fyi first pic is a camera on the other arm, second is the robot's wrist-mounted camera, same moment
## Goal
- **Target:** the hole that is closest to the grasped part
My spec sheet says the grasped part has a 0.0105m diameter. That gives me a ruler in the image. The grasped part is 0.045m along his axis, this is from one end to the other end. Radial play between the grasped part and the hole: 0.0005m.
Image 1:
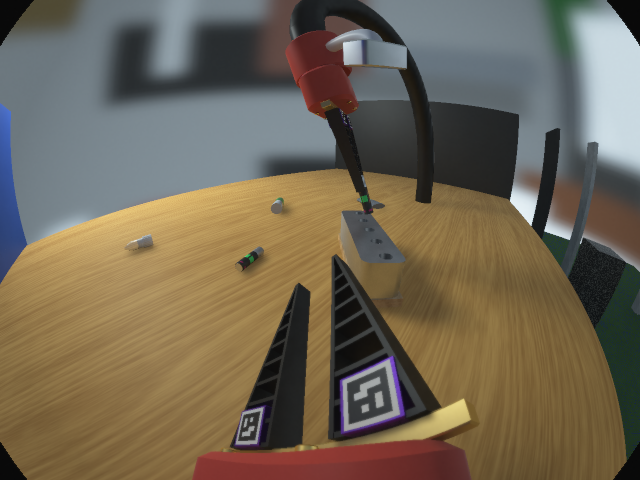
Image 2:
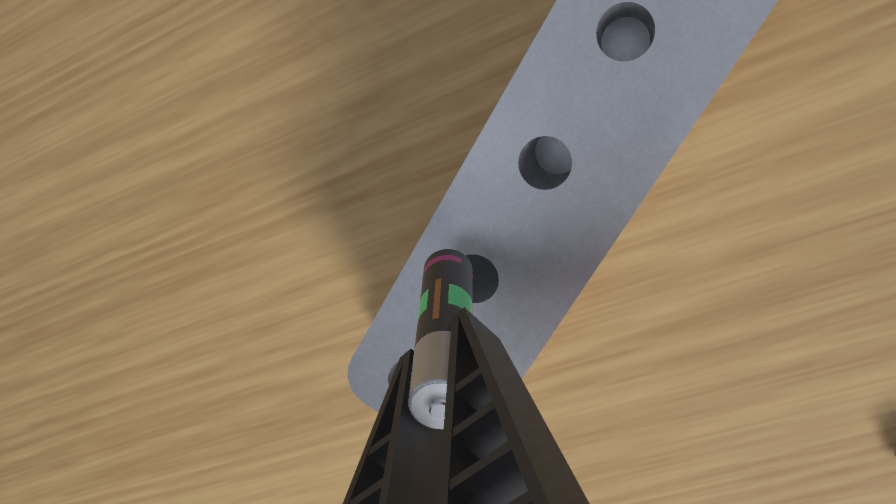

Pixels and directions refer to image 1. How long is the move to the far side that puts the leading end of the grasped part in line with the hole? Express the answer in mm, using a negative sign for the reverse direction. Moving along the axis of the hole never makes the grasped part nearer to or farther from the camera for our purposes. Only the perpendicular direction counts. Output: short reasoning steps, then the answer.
Image 1: tip at [369, 213], hole at [363, 220]
Image 2: tip at [448, 269], hole at [473, 278]
Let g be the gap along the axis, d the offset away from image 1's camera, and s the offset to the right in image 1
s ≈ 5.7 mm
In image 1 it looks 8.6 mm out along the axis: 0.96 g + 0.29 d = 8.6
In image 2 it looks 1.9 mm out along the axis: 0.32 g + 0.94 d - 0.11 s = 1.9
Solving: g = 9.1 mm, d = -0.4 mm
Final answer: 0.4
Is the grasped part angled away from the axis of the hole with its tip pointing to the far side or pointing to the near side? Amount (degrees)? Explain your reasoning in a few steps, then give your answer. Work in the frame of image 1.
If it were straight, the grasped part would be seen about 75° from end-on
It's seen about 79° from end-on
Its rear end leans 79 - 75 = 4° to the far side, so its tip points to the near side
Final answer: 4 degrees to the near side
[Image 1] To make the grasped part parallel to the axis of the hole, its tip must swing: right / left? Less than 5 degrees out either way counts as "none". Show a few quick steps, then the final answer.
Tip at [369, 213]
20 mm back along its center line: [364, 196]
If it were straight, that would be at [370, 196]
The difference has a component of 6.0 px left
At about 0.89 px/mm, that's 6.0 / 0.89 = 6.7 mm
Its rear end leans asin(6.7 / 20) = 20° that way, so its tip points right
Final answer: Left
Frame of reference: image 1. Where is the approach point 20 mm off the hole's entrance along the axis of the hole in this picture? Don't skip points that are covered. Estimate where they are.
[364, 203]
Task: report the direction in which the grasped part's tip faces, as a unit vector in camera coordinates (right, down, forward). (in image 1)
[0.30, 0.92, 0.26]
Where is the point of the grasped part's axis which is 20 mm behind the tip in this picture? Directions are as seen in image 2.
[445, 322]
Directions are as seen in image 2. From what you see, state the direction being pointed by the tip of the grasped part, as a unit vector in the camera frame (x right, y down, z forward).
[0.03, -0.48, 0.88]
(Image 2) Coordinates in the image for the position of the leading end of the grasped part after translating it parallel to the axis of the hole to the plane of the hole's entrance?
[457, 259]
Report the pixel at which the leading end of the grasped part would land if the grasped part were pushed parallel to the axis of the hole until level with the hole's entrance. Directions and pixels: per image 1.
[368, 221]
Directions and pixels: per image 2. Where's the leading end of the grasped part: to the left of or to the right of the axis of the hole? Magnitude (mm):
3.8 mm left
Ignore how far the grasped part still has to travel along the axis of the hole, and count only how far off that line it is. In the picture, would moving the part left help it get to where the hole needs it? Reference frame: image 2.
No
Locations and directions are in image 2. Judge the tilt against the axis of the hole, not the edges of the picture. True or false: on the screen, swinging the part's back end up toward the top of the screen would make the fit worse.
False
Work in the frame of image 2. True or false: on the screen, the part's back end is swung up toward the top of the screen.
False
